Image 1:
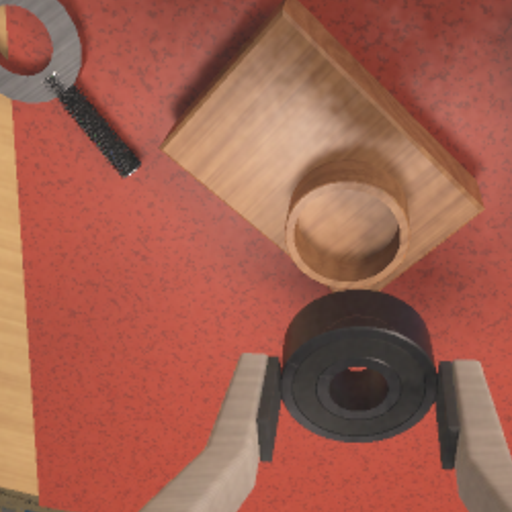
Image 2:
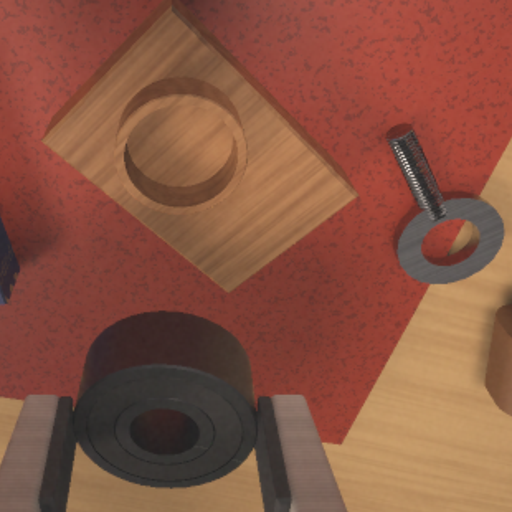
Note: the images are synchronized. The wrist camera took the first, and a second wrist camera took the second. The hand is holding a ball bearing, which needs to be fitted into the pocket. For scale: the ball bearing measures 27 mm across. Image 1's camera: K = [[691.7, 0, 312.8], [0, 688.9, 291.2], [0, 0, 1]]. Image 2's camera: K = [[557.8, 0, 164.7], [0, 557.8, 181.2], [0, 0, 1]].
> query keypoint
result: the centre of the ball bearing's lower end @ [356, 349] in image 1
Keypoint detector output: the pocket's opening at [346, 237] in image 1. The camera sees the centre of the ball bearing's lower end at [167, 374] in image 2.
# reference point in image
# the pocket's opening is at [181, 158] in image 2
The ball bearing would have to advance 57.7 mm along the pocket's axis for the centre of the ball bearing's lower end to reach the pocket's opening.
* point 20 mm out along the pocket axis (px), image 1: [344, 280]
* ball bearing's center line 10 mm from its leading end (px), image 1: [358, 386]
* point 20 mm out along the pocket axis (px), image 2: [183, 200]
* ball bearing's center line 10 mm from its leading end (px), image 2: [164, 428]
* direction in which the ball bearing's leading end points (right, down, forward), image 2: [0.05, -0.48, 0.88]
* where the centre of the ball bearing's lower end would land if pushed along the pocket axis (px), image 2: [166, 195]
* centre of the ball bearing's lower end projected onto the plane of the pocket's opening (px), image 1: [361, 202]
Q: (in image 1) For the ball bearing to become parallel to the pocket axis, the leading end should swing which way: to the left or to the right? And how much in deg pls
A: right, 3 degrees
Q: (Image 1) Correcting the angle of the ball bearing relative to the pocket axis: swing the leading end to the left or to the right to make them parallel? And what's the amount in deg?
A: right, 3 degrees
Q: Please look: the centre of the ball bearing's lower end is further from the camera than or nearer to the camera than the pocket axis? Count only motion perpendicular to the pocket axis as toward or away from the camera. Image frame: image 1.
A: nearer
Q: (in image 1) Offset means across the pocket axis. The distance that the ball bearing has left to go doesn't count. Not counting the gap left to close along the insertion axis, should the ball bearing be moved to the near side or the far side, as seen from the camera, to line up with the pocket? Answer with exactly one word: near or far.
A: far
